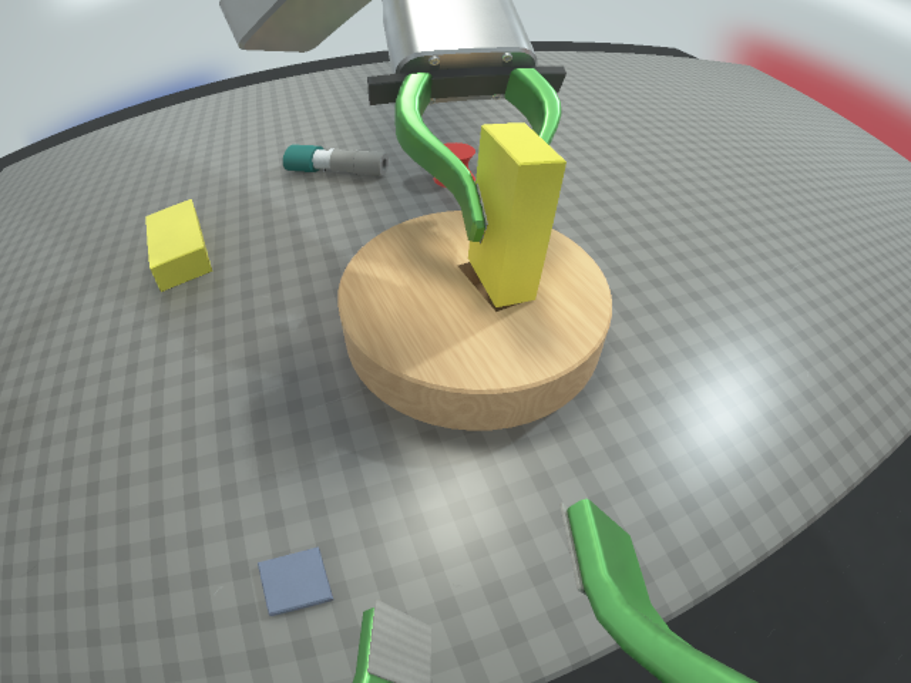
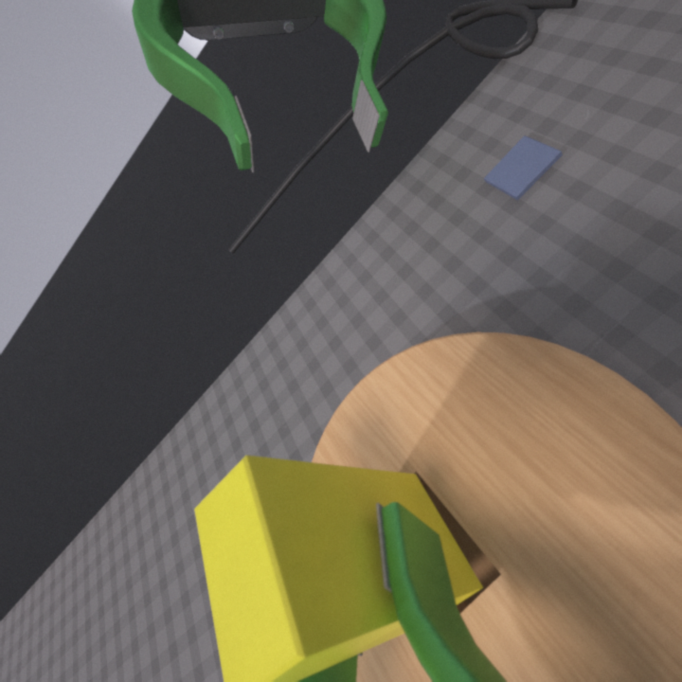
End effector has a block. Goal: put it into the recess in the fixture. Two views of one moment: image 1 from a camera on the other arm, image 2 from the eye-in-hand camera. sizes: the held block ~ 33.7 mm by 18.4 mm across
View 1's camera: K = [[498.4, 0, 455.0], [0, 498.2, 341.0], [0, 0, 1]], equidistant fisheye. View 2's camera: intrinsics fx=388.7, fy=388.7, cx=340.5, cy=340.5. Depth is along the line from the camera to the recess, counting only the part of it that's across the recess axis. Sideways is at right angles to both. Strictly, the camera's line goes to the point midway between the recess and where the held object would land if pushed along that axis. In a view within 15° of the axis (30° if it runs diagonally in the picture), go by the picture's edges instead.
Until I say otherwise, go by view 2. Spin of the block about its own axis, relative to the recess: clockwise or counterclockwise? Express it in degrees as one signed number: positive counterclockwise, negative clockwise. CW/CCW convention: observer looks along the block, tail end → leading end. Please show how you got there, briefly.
Across its leading end, its midline runs from [397, 492] to [456, 601]
Matched to the recess, that would run from [392, 497] to [462, 596]
So it's rolled about 8° clockwise
Final answer: -8
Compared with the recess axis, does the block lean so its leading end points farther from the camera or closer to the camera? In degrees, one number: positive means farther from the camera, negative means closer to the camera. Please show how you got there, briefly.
Leading end at [423, 542]
50 mm back along its center line: [304, 558]
If it were straight, that would be at [315, 562]
The difference has a component of 10.1 px farther from the camera
At about 3.77 px/mm, that's 10.1 / 3.77 = 2.7 mm
Its tail end leans asin(2.7 / 50) = 3° that way, so its leading end points closer to the camera
Final answer: -3
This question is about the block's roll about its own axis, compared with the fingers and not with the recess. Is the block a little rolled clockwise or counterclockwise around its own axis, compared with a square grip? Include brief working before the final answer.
Across its leading end, its midline runs from [397, 492] to [456, 601]
Square in the fingers, that would run from [401, 489] to [450, 604]
So it's rolled about 7° counterclockwise
Final answer: Counterclockwise
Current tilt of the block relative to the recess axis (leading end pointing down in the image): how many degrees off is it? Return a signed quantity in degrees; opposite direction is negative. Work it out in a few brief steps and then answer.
Leading end at [423, 542]
50 mm back along its center line: [304, 558]
If it were straight, that would be at [315, 562]
The difference has a component of 5.3 px up in the image
At about 5.63 px/mm, that's 5.3 / 5.63 = 0.9 mm
Its tail end leans asin(0.9 / 50) = 1° that way, so its leading end points down in the image
Final answer: 1
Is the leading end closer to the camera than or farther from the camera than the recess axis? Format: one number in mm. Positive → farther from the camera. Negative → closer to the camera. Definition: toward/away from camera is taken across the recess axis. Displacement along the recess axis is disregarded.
2.3
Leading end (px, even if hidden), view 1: [500, 279]
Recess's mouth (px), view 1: [494, 281]
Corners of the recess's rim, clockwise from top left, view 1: [457, 265], [493, 254], [535, 298], [496, 312]
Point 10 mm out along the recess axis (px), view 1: [496, 263]
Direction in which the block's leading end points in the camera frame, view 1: [-0.06, 0.67, 0.74]
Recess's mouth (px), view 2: [432, 540]
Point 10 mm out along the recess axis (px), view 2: [417, 543]
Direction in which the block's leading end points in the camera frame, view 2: [0.64, 0.30, 0.71]
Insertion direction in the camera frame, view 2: [0.60, 0.31, 0.74]
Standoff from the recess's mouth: 1.1 mm
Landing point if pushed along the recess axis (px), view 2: [425, 542]
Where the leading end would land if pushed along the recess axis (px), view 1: [500, 281]
